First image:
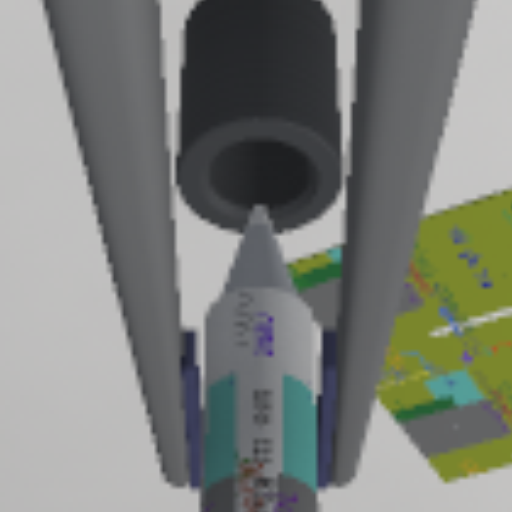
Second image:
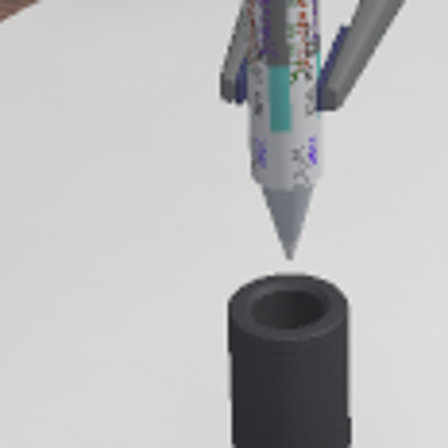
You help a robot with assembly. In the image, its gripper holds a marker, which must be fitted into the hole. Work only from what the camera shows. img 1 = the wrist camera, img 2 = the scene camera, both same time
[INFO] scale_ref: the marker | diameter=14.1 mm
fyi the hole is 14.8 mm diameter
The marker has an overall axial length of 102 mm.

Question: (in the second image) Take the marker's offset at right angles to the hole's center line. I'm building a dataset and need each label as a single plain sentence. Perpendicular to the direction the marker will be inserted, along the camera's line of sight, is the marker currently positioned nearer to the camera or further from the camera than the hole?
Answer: It is positioned further from the camera.
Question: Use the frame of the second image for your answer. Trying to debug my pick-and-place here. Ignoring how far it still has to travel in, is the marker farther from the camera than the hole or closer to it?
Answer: Farther
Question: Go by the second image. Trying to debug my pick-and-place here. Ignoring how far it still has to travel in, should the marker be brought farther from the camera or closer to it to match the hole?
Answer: Closer
